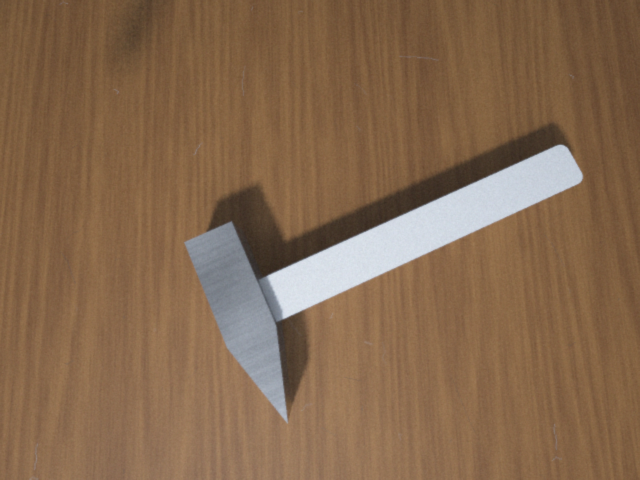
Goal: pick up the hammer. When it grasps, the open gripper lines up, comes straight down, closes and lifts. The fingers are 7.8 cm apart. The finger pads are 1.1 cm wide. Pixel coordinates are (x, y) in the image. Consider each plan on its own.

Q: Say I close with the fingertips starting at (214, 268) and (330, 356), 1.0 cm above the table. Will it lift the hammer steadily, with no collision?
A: No

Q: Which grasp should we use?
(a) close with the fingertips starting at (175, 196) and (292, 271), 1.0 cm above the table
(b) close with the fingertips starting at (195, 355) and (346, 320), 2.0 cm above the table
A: (b)

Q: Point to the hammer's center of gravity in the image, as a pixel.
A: (263, 296)

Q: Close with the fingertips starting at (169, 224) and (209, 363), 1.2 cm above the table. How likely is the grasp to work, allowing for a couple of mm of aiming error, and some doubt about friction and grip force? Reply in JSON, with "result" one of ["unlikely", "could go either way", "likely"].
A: {"result": "unlikely"}
